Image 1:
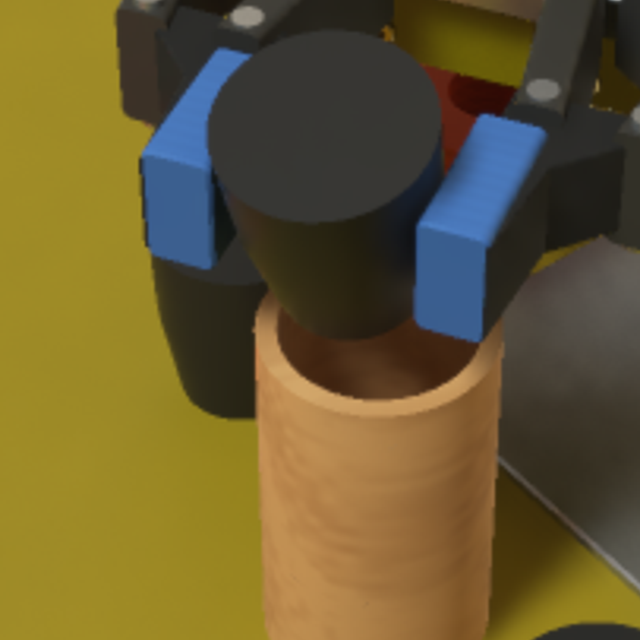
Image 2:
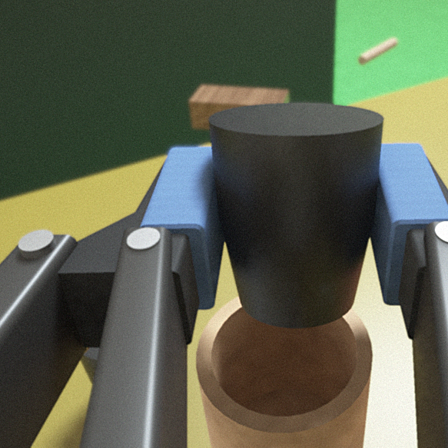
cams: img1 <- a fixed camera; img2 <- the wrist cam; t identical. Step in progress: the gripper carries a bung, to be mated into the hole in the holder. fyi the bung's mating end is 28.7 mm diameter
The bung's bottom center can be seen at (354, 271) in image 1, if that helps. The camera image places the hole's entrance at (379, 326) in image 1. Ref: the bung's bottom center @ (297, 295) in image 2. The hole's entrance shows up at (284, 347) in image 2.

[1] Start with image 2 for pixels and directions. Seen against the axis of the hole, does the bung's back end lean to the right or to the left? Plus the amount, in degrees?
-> 1° right
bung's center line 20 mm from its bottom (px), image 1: (337, 190)
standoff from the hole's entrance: 12.1 mm

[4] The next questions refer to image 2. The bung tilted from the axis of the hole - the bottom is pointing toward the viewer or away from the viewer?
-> toward

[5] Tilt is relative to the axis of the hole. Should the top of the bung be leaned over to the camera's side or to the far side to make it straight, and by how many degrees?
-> To the camera's side, 16 degrees.
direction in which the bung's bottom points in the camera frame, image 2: [0.00, 0.96, 0.29]
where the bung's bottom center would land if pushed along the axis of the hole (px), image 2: (297, 336)
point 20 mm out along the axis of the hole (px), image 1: (380, 221)

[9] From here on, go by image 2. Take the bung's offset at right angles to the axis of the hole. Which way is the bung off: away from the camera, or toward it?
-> away

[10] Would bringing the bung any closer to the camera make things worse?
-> No
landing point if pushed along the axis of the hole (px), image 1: (354, 334)
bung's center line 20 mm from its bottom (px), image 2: (296, 198)
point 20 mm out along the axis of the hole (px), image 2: (281, 276)
